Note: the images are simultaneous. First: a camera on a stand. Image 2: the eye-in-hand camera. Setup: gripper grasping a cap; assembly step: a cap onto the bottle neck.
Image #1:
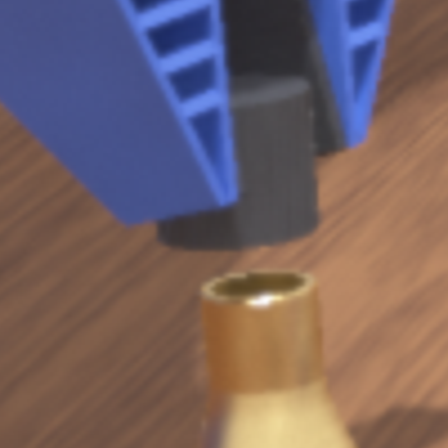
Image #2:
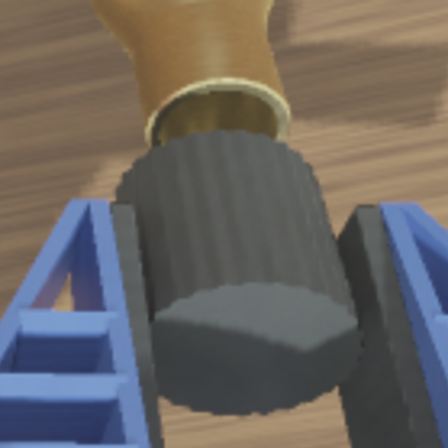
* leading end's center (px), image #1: (238, 231)
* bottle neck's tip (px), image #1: (258, 285)
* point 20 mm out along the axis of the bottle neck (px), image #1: (243, 115)
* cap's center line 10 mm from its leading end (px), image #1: (231, 146)
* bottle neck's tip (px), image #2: (219, 131)
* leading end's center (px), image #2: (215, 199)
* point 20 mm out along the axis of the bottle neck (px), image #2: (262, 308)
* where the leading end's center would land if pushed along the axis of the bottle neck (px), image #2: (204, 152)
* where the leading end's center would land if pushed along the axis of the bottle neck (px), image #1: (242, 281)

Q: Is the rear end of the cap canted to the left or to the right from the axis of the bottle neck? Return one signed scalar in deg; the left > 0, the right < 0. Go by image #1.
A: -1

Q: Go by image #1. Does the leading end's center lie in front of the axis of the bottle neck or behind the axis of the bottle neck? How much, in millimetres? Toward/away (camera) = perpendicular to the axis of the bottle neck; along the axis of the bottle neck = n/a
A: 3 mm behind

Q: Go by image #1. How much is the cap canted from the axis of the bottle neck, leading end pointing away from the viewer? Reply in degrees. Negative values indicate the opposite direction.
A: -1
